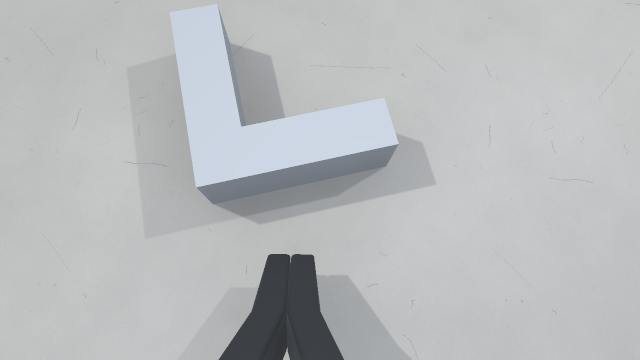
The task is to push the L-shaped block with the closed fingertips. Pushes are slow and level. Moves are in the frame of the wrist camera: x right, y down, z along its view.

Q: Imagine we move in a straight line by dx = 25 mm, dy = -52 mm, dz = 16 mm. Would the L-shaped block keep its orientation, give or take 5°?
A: No.

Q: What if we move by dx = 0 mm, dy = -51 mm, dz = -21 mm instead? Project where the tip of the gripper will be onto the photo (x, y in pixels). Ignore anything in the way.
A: (286, 134)

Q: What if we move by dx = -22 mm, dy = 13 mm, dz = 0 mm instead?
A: (234, 309)
